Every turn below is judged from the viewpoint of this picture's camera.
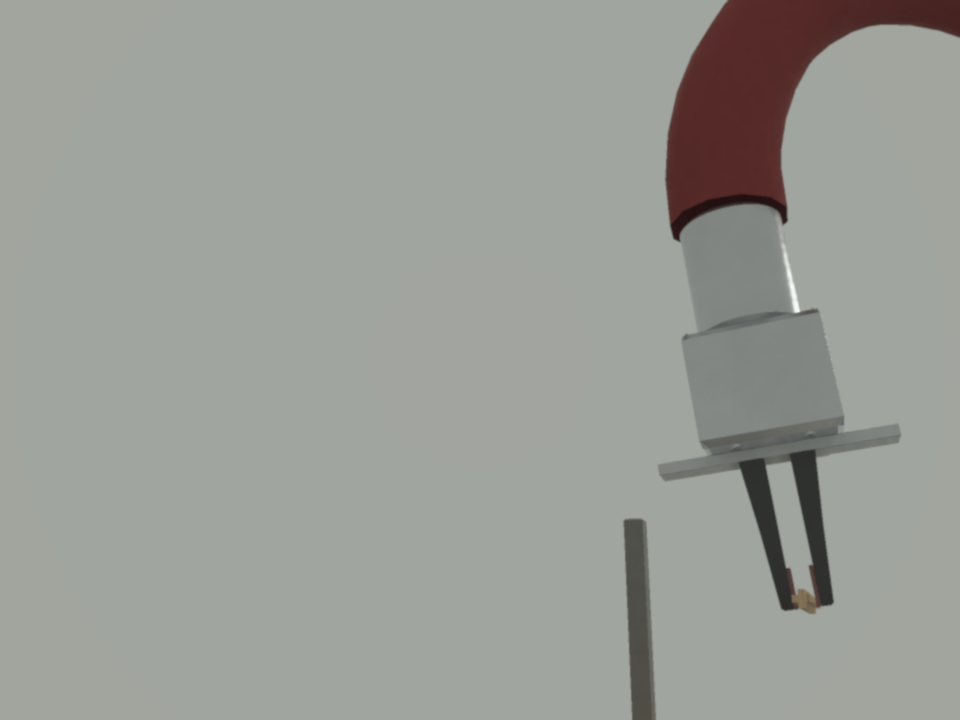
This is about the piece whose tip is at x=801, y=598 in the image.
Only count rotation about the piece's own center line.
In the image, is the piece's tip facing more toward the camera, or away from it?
Toward
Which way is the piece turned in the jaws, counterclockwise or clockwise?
Clockwise
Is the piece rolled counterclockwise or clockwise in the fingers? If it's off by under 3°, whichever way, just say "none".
Clockwise
